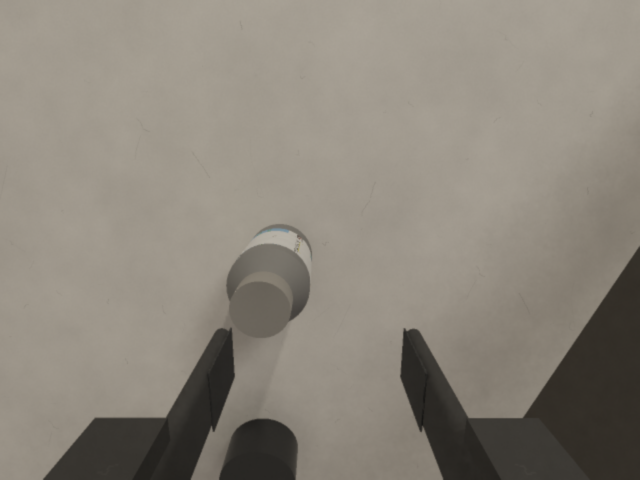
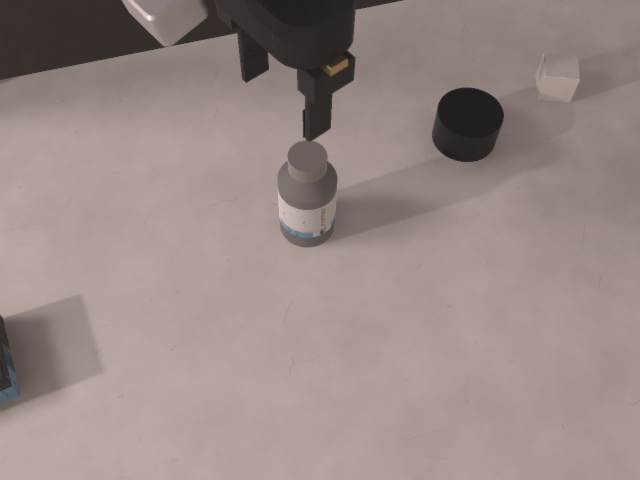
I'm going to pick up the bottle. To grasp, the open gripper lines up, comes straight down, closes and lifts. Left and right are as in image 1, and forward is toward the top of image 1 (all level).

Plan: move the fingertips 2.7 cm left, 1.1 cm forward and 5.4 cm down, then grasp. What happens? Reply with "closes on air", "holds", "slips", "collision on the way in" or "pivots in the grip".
holds
